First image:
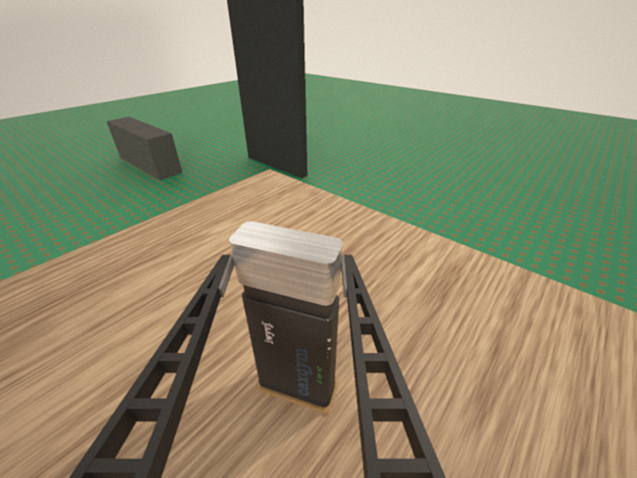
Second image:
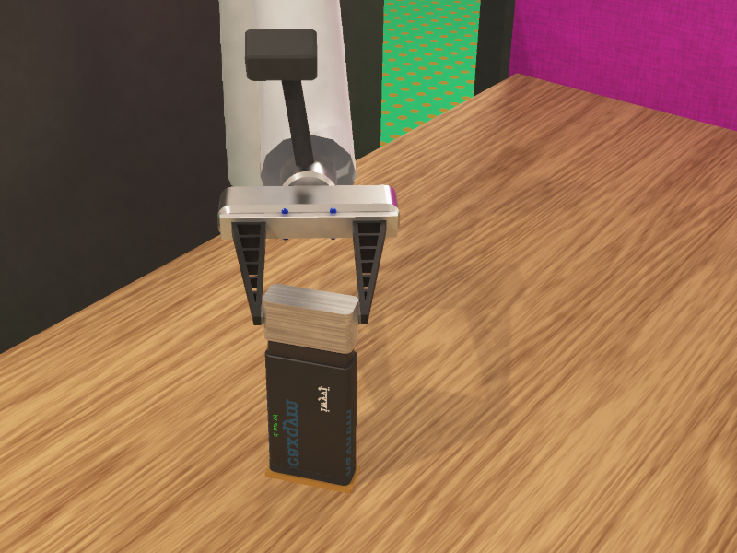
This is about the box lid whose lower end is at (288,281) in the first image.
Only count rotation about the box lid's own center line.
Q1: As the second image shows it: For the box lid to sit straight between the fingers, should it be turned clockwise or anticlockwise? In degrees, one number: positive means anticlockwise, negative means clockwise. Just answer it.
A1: 19
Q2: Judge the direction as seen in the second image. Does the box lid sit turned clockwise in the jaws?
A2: Yes
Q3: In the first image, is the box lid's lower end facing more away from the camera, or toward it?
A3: Away
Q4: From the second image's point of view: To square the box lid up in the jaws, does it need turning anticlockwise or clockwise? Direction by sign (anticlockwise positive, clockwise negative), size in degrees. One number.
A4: 19
